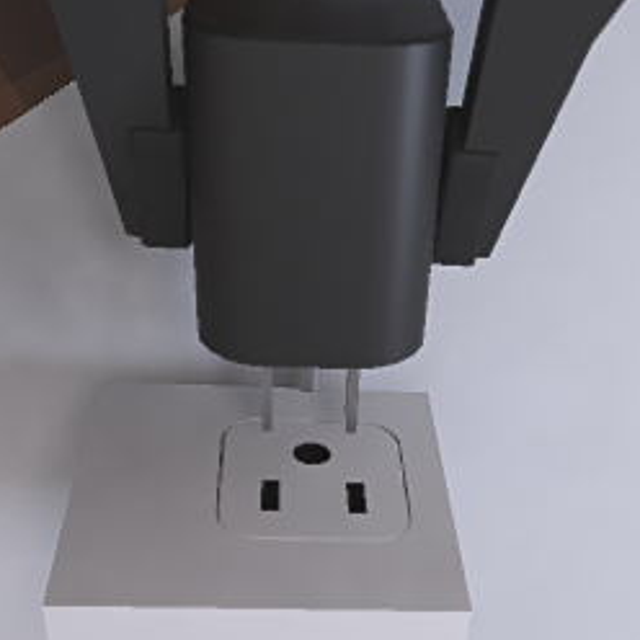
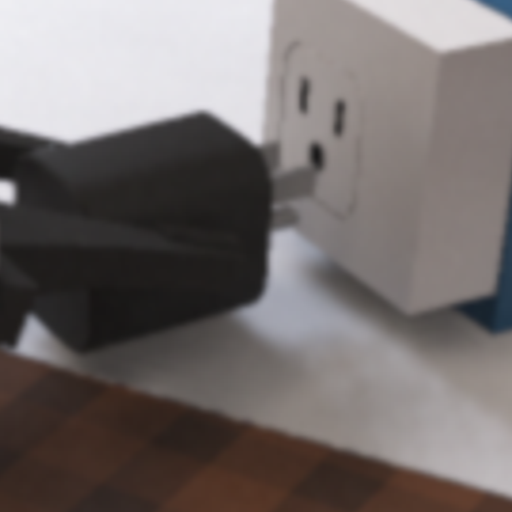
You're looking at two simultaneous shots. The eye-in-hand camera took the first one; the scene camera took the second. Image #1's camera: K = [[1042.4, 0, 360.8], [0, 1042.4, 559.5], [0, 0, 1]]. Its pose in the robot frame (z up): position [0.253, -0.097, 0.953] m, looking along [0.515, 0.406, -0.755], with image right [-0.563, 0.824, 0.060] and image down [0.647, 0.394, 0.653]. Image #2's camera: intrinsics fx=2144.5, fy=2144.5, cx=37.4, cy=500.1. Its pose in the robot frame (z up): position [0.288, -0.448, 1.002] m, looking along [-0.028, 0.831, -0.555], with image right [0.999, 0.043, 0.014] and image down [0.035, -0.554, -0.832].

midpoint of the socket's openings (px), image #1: [312, 475]
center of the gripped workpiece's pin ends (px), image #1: [308, 405]
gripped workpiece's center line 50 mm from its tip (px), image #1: [316, 63]
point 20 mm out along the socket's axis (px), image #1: [319, 359]
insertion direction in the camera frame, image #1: [-0.08, 0.76, 0.65]
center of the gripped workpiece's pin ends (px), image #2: [295, 189]
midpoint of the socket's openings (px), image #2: [319, 130]
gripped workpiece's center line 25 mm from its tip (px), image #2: [191, 217]
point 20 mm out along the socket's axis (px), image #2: [235, 148]
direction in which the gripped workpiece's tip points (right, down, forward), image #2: [0.88, -0.28, 0.39]
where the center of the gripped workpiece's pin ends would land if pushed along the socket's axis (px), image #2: [315, 184]
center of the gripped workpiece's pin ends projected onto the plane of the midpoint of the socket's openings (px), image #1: [307, 432]
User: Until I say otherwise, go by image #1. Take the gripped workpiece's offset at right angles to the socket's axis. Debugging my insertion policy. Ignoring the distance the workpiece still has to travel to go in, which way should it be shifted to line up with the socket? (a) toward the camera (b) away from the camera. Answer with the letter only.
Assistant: a
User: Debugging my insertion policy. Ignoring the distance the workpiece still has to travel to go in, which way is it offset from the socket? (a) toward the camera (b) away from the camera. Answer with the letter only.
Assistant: b
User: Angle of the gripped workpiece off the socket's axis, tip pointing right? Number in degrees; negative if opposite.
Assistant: 1
